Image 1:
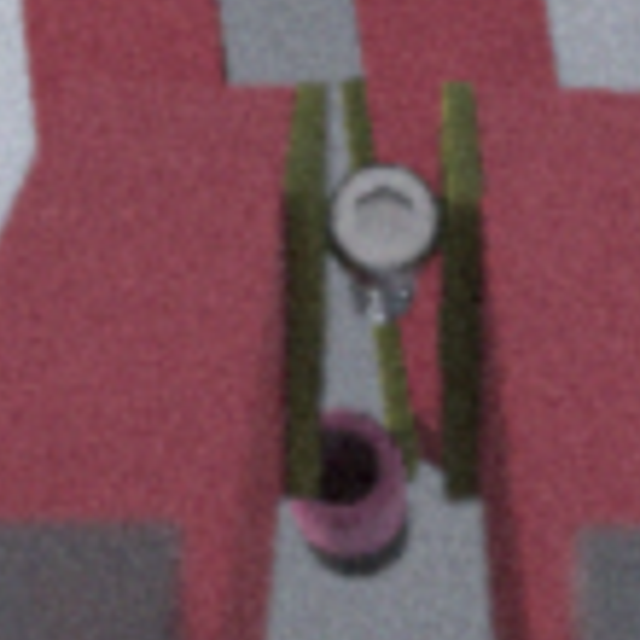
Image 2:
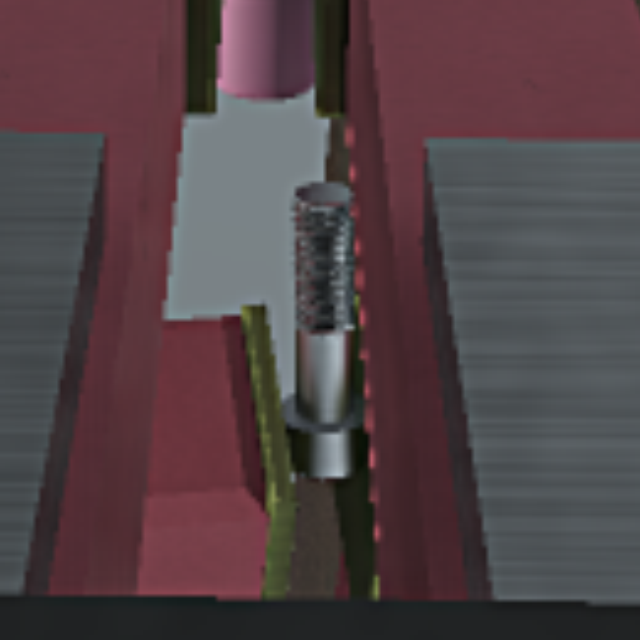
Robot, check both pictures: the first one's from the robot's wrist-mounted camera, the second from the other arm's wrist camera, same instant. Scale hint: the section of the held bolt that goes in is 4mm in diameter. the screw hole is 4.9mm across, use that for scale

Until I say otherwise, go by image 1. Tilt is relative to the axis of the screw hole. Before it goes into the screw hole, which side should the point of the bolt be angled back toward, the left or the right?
It should be angled back toward the right.

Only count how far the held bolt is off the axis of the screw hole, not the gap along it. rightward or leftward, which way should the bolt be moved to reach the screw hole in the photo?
leftward

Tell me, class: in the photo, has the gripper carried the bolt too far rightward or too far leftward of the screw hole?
It has carried it too far rightward.

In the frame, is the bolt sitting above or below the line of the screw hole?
Above
